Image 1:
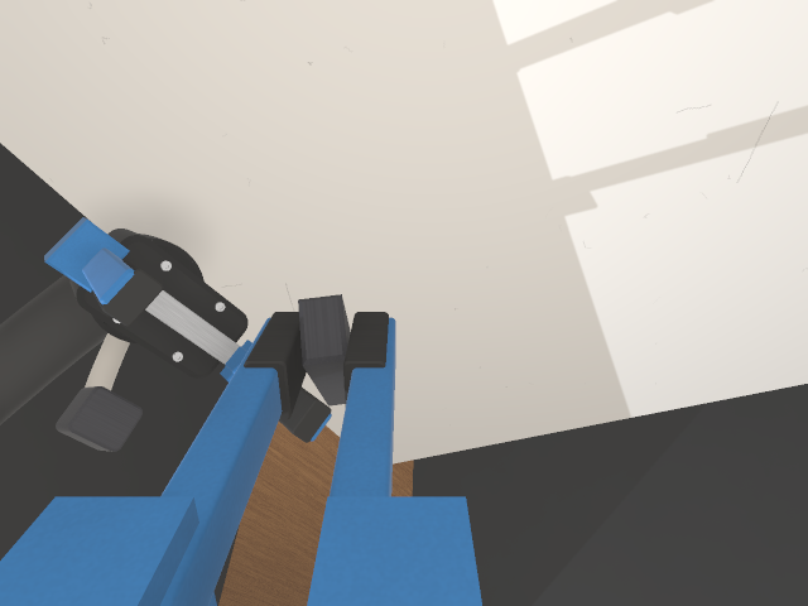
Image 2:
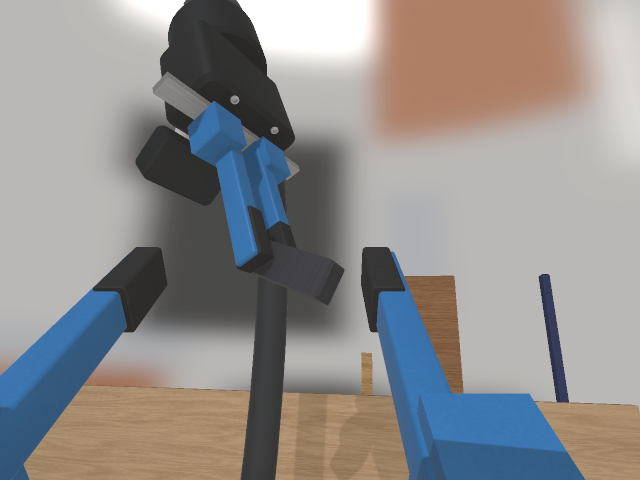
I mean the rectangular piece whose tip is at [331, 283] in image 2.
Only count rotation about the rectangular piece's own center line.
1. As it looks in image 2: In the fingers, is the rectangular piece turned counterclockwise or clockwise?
Clockwise
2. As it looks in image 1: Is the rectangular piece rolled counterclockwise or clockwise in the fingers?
Counterclockwise
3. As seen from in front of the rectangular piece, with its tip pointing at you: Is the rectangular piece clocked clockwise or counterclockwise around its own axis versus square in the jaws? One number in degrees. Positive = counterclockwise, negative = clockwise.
-8
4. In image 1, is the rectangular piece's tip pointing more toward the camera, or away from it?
Away
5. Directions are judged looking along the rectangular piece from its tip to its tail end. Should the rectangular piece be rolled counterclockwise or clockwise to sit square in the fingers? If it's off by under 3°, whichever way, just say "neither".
Counterclockwise
